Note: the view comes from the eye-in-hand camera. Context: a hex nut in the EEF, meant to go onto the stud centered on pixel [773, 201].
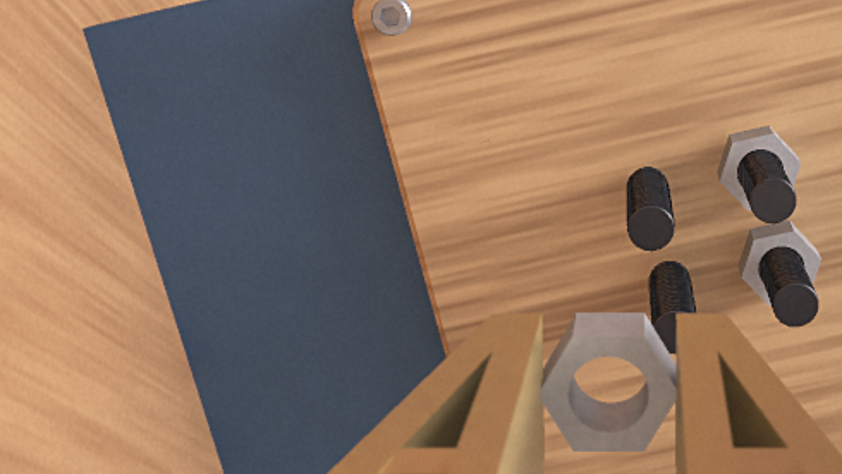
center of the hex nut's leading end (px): [610, 366]
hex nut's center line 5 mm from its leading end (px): [608, 394]
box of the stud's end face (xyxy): [750, 178, 797, 223]
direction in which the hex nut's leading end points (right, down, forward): [0.00, -0.16, 0.99]
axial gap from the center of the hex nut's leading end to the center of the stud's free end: 45.5 mm
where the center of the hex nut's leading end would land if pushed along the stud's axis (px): [613, 205]
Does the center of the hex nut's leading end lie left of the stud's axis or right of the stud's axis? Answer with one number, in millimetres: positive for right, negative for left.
-19.1
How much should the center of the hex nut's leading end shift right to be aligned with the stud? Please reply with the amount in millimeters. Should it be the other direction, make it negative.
19.1
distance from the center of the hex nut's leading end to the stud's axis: 19.4 mm
